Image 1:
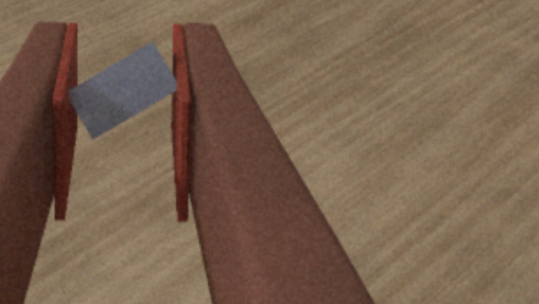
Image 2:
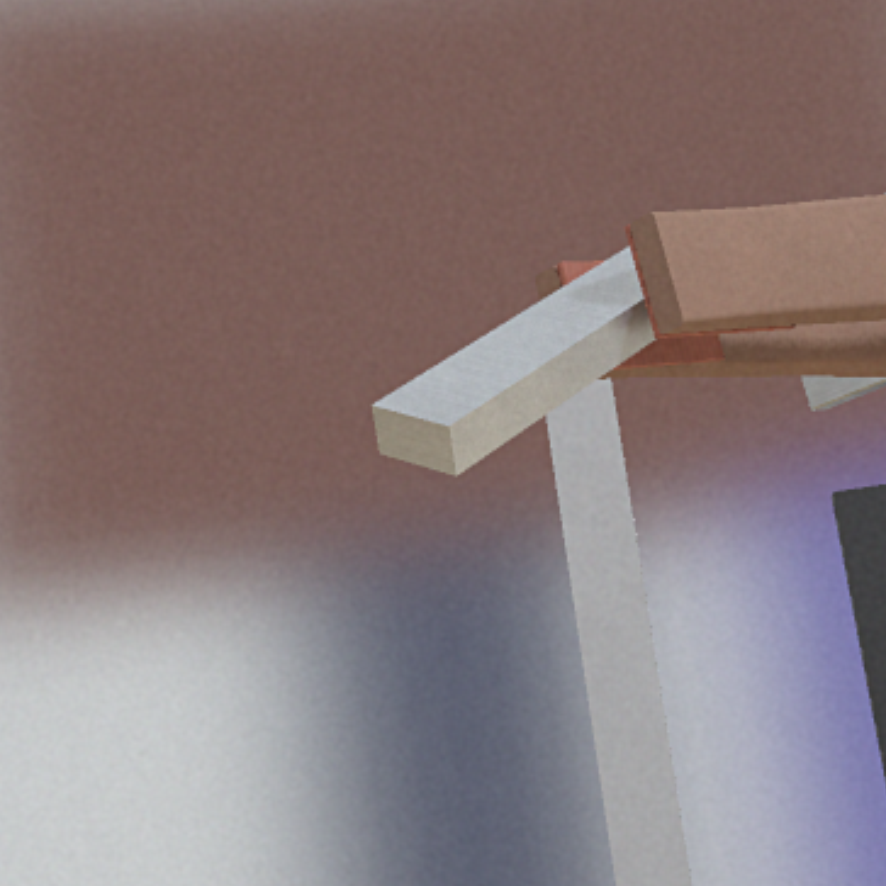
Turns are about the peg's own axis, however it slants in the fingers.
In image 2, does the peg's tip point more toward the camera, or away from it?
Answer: toward
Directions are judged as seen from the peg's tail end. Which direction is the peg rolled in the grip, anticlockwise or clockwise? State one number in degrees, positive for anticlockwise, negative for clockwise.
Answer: 31
